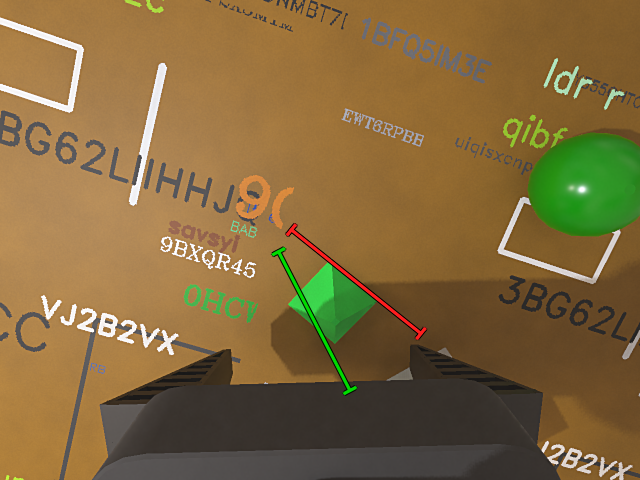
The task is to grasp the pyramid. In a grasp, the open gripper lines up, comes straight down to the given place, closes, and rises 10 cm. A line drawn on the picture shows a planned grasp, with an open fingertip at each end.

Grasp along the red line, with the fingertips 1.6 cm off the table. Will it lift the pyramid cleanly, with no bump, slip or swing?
No
